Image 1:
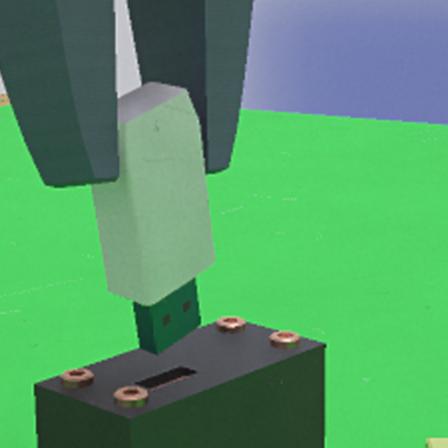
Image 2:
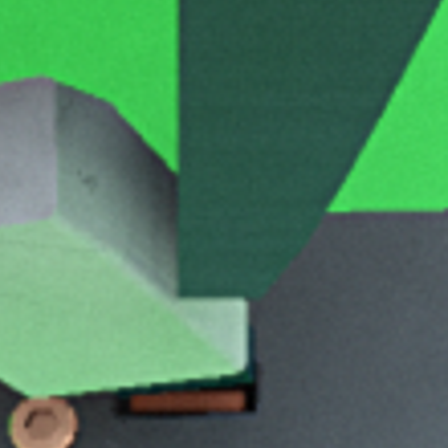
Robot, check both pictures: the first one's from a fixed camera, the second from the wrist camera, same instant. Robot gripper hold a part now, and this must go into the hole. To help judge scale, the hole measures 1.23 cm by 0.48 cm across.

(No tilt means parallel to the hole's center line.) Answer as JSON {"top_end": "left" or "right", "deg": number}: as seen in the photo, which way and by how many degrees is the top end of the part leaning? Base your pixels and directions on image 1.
{"top_end": "left", "deg": 6}
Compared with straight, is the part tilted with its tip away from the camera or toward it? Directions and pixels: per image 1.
It's tilted with its tip away from the camera.
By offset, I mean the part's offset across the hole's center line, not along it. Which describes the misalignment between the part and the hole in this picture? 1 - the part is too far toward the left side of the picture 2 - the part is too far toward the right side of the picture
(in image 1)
2
